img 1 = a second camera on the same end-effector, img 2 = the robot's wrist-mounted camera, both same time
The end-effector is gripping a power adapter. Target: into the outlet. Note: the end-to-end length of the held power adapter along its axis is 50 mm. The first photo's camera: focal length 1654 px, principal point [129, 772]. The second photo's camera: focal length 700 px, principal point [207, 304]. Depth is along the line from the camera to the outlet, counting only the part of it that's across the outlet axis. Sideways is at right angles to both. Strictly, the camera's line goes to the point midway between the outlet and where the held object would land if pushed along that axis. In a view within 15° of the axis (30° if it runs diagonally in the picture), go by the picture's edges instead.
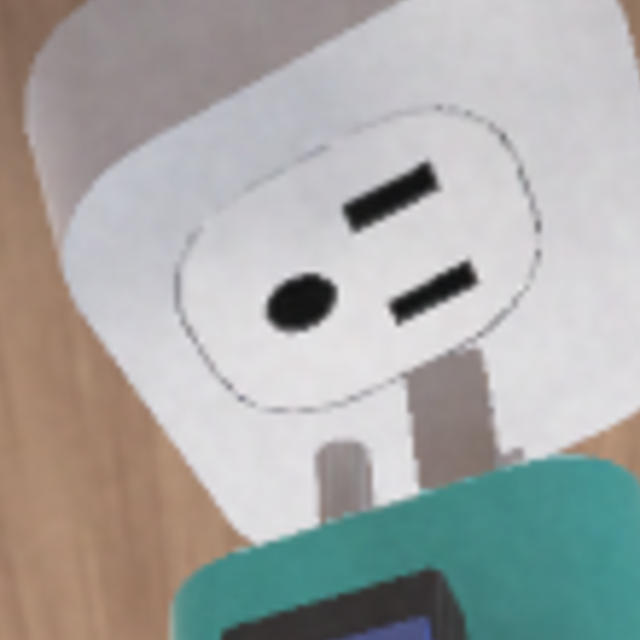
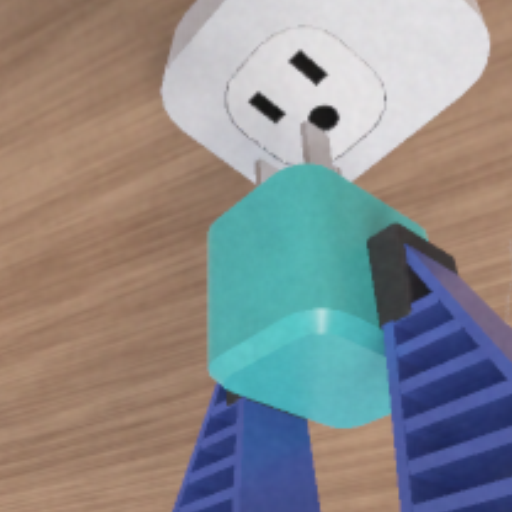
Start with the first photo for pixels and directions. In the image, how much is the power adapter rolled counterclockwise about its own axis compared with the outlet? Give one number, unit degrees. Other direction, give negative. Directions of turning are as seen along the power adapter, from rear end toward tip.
0

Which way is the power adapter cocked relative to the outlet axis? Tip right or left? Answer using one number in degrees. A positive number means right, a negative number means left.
+10

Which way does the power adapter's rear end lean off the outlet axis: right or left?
Left

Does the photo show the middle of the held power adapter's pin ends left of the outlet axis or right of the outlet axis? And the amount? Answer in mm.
1.3 mm left

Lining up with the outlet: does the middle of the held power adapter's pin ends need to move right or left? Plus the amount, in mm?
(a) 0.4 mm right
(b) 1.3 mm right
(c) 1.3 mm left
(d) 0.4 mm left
b

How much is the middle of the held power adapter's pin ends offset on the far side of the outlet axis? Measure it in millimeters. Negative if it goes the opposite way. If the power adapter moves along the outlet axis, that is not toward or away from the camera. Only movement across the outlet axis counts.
0.0
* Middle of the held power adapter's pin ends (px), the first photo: [407, 431]
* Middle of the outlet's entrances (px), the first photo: [360, 273]
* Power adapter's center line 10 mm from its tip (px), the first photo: [418, 521]
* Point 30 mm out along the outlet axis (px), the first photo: [458, 518]
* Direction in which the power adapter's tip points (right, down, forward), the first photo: [0.00, -0.84, 0.54]
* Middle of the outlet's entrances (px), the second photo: [304, 102]
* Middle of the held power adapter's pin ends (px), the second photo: [309, 159]
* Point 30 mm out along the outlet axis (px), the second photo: [305, 189]
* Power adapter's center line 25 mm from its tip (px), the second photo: [320, 260]
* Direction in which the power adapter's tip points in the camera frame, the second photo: [0.00, -0.84, 0.54]
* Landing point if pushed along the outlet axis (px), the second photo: [308, 106]
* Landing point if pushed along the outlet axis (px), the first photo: [347, 280]

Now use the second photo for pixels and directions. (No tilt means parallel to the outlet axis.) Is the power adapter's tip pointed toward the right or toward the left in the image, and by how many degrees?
Toward the left, 4°
